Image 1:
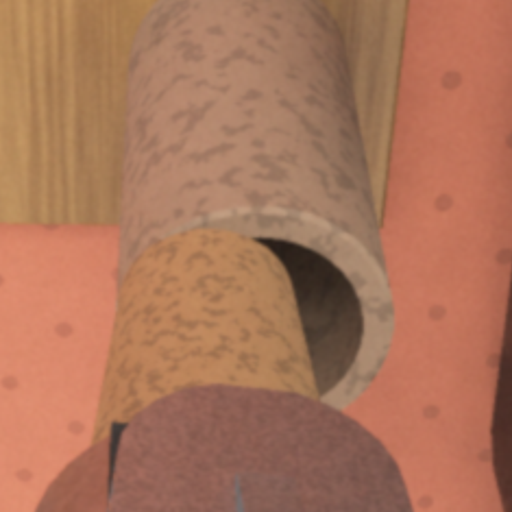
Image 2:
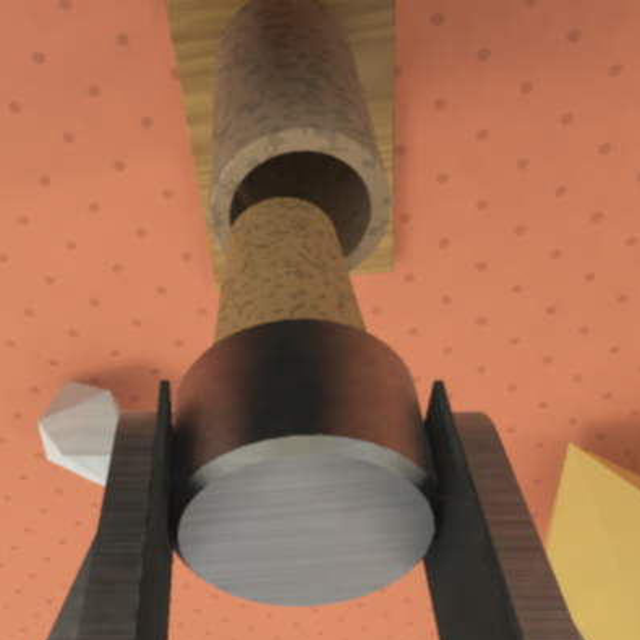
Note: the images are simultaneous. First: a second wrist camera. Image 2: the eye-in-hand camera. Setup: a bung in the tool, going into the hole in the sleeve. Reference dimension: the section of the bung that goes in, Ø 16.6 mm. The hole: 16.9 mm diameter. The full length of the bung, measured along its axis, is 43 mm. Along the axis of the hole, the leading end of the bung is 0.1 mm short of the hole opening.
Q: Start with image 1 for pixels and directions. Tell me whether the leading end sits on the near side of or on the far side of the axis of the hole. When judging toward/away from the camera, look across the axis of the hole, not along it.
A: Near side
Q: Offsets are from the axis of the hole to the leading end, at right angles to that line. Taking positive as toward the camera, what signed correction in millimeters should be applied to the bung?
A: -2.8 mm
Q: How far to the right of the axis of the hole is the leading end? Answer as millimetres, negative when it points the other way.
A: -3.6
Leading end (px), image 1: [206, 304]
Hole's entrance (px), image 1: [254, 331]
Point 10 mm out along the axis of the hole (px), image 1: [259, 409]
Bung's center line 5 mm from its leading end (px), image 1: [207, 342]
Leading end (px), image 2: [281, 245]
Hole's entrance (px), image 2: [300, 215]
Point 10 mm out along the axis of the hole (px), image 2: [305, 264]
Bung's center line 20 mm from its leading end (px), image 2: [290, 353]
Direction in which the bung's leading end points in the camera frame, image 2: [0.00, -0.69, 0.72]
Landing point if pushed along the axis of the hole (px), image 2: [281, 245]
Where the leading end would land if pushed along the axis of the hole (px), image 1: [206, 303]
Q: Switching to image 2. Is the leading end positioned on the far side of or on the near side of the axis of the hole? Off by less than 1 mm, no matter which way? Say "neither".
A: Far side
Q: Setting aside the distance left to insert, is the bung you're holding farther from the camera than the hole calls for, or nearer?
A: Farther
